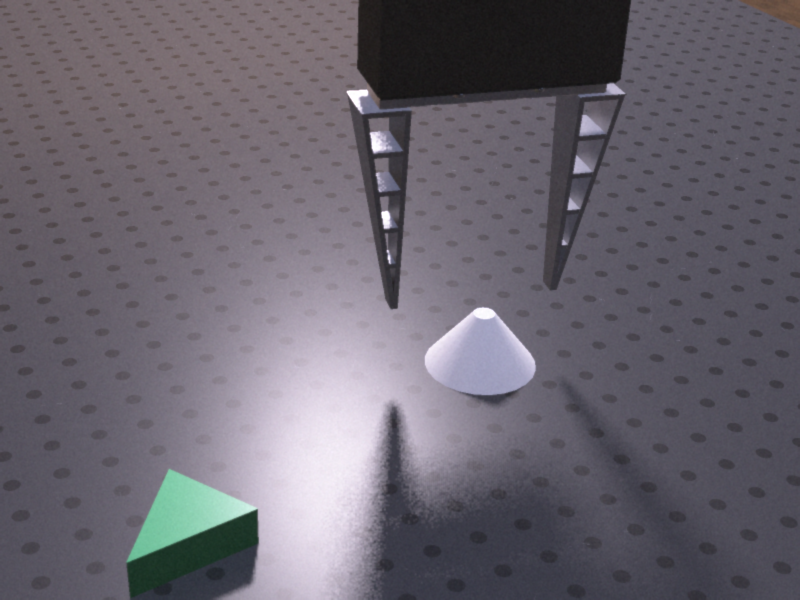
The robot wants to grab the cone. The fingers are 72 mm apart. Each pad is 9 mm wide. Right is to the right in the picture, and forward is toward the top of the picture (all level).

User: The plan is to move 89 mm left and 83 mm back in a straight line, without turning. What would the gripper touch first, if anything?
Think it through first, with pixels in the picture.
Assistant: Path of the gripper's tip: (471, 294) to (255, 394)
Height above the table: 32 mm to 32 mm
Nothing is in the way.
Answer: Nothing
